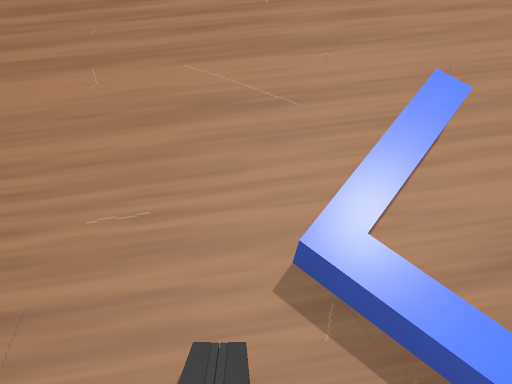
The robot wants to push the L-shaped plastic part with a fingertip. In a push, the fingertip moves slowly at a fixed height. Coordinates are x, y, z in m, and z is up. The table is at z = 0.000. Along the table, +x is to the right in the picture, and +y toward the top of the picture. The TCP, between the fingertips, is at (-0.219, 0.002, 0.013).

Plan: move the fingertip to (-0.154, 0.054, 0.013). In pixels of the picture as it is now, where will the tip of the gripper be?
(391, 223)

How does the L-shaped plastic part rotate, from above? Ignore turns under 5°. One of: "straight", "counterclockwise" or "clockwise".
straight
